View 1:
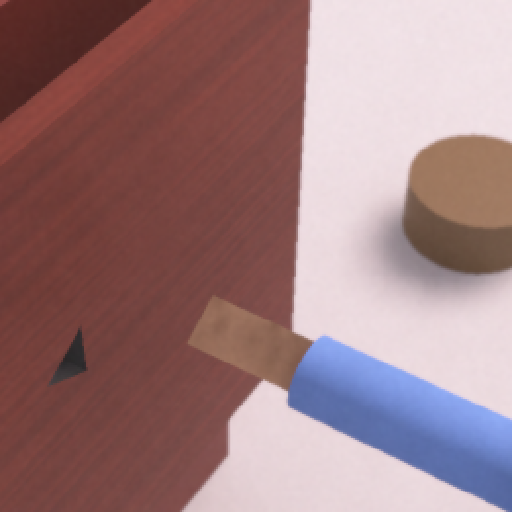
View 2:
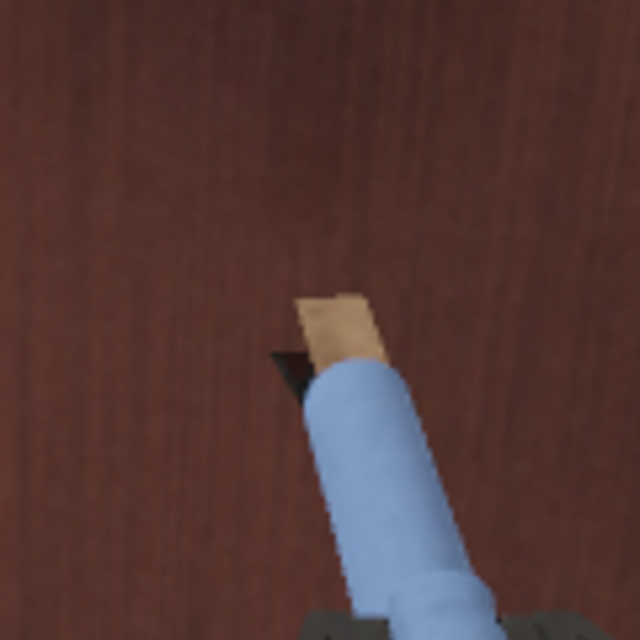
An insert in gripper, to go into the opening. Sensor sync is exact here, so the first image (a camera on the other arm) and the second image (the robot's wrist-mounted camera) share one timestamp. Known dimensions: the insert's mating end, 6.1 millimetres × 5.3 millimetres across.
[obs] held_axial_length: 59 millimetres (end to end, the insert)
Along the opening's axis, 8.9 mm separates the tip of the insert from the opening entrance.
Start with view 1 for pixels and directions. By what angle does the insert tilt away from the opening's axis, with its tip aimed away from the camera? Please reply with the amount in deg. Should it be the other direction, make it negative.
-1.1
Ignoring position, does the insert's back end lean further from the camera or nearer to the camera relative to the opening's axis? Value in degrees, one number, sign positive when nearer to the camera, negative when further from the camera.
-1.1
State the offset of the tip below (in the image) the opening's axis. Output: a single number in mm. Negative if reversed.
-10
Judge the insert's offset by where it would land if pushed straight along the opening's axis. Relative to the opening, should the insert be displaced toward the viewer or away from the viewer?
Toward the viewer
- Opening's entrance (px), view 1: (72, 361)
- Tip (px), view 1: (204, 323)
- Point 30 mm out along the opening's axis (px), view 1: (312, 483)
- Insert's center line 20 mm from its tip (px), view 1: (363, 397)
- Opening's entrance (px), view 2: (306, 371)
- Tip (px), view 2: (328, 313)
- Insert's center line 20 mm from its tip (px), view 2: (372, 459)
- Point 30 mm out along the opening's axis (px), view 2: (361, 601)
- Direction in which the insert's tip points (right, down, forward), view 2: [-0.02, -0.35, 0.94]
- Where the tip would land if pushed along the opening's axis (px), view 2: (313, 258)
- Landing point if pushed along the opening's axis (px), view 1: (138, 292)
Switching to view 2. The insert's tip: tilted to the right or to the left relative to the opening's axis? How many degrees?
0.9° left
